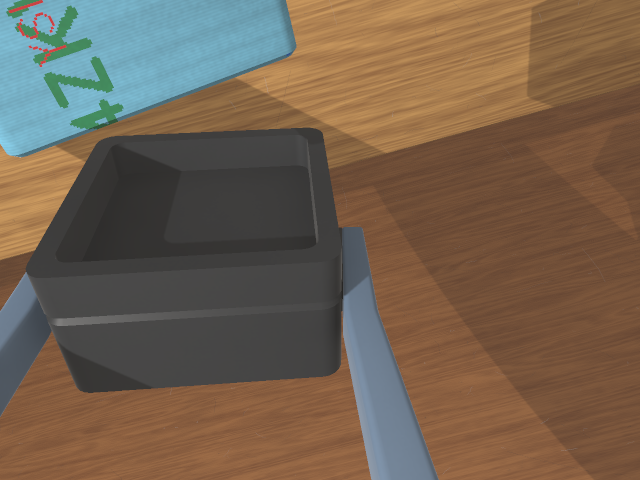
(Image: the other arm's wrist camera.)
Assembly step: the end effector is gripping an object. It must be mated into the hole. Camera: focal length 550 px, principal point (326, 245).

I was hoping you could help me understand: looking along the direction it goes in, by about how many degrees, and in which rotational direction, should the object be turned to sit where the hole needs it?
20° clockwise
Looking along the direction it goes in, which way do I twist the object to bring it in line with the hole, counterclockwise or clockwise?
Twist it 20° clockwise.
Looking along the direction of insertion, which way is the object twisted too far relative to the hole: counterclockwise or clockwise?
counterclockwise
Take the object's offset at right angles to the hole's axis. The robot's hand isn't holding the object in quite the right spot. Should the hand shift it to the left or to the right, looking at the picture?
It should shift it to the right.
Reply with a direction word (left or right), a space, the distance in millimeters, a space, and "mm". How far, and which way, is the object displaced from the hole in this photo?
left 7.2 mm
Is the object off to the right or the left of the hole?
It's off to the left.
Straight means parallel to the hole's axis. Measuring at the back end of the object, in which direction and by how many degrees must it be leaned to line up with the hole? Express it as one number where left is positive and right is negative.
-11°
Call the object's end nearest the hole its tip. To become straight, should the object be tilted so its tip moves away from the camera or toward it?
It should be tilted so its tip moves toward the camera.
